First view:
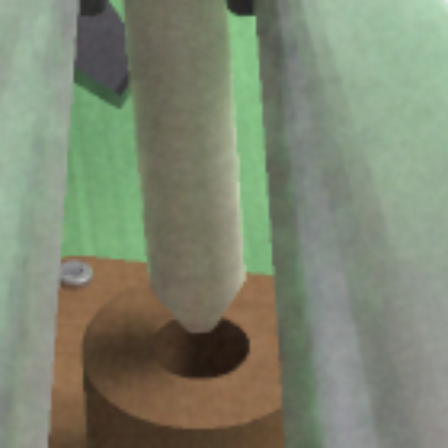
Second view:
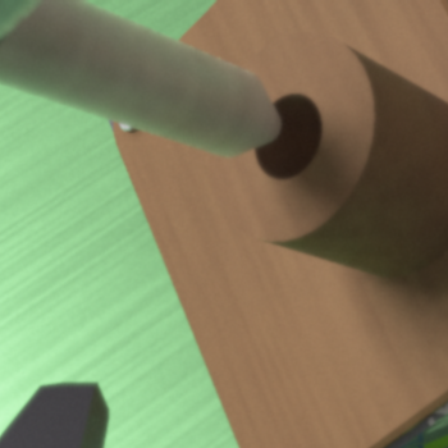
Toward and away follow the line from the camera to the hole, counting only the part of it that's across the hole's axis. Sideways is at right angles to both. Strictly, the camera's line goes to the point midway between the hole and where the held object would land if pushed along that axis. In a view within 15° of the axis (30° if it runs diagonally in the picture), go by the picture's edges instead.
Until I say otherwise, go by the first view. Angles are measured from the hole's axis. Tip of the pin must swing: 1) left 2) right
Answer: 1
